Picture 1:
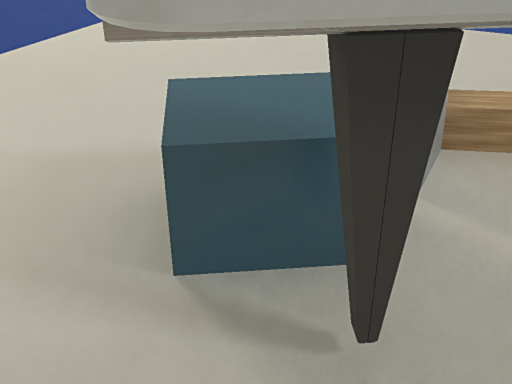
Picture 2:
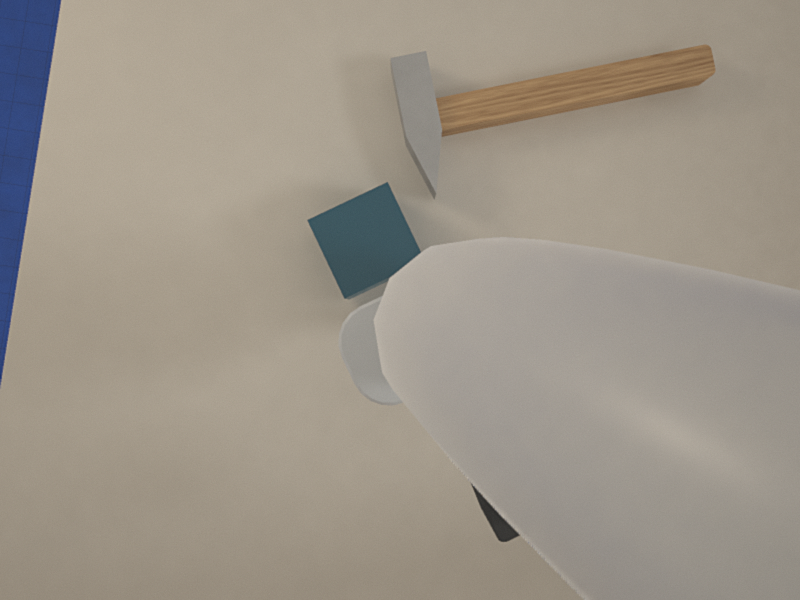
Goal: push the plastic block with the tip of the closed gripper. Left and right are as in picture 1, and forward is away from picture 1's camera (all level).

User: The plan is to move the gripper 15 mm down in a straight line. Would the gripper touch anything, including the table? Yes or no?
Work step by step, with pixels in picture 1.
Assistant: Path of the gripper's tip: (363, 335) to (360, 377)
Height above the table: 6 mm to -9 mm
After 7 mm, a finger hits the table at (364, 361).
Answer: Yes
